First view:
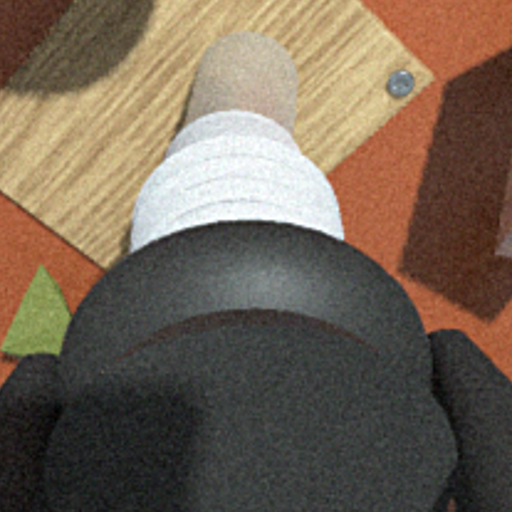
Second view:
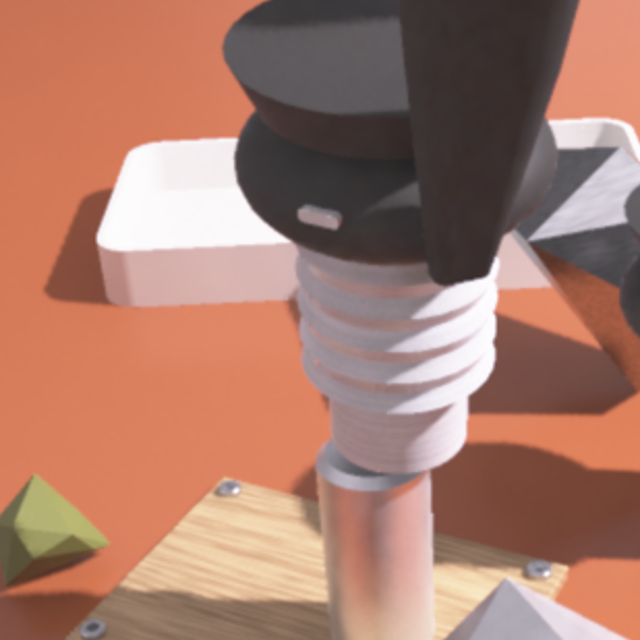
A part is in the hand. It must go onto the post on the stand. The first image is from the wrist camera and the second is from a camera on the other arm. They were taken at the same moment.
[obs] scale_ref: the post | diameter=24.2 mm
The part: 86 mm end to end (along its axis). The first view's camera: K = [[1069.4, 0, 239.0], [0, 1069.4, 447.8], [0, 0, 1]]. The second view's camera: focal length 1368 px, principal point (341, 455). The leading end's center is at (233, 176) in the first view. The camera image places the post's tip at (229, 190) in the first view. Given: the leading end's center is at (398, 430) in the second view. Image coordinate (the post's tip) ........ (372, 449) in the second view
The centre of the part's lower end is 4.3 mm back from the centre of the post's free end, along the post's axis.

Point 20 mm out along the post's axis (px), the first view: (220, 244)
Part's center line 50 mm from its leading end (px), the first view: (242, 332)
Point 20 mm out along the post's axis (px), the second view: (367, 368)
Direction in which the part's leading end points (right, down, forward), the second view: [0.04, 0.76, 0.65]
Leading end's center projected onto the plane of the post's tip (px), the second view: (399, 447)
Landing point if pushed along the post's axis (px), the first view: (234, 165)

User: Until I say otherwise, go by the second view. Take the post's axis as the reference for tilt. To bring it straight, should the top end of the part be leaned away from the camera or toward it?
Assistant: Lean it 6 degrees away from the camera.

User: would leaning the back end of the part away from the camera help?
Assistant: yes

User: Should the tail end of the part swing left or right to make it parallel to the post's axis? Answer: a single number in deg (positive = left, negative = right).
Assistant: 1

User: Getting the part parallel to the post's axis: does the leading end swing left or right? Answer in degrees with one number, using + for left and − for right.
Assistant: -1
